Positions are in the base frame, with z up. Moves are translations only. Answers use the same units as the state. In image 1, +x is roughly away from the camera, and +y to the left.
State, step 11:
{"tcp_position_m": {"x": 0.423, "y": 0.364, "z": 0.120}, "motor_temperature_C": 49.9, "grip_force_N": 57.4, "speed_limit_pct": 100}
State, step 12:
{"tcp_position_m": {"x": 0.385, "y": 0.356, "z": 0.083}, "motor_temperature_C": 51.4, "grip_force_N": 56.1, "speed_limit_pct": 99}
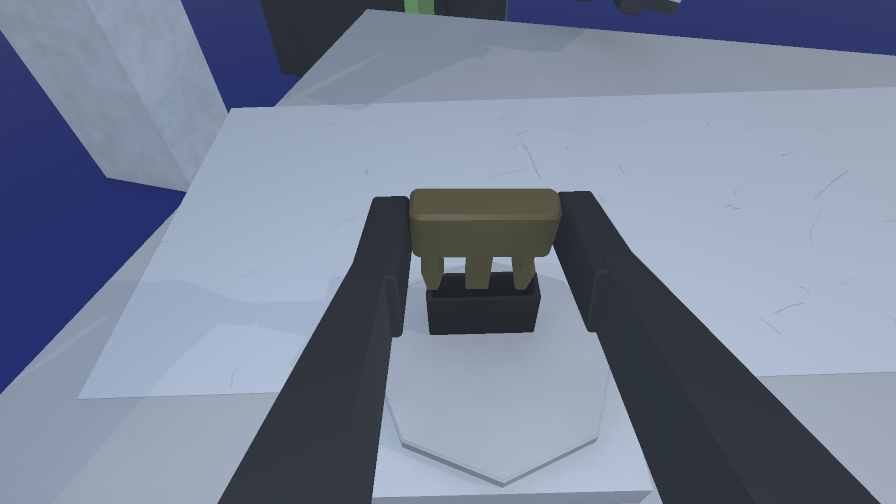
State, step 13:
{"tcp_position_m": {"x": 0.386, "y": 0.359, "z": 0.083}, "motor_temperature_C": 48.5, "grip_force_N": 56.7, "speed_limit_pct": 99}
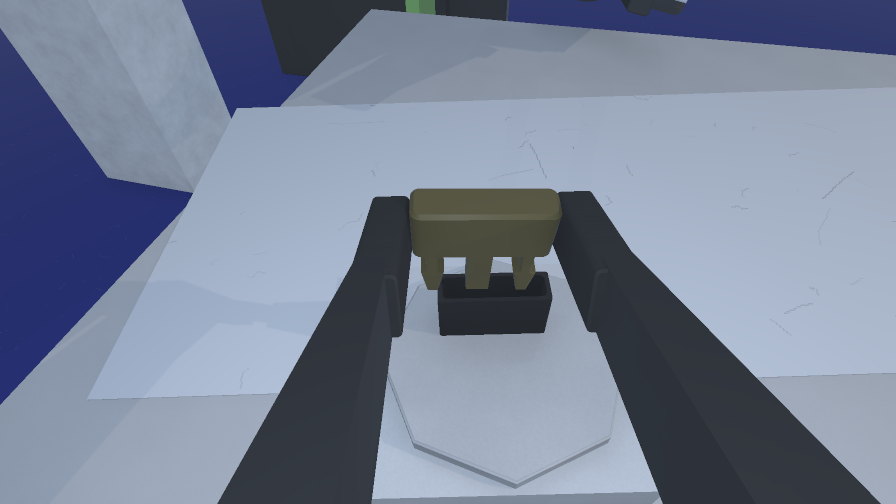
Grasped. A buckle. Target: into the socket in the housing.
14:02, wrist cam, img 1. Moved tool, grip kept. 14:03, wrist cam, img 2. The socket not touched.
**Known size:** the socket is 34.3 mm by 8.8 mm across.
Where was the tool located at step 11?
{"x": 0.423, "y": 0.364, "z": 0.120}
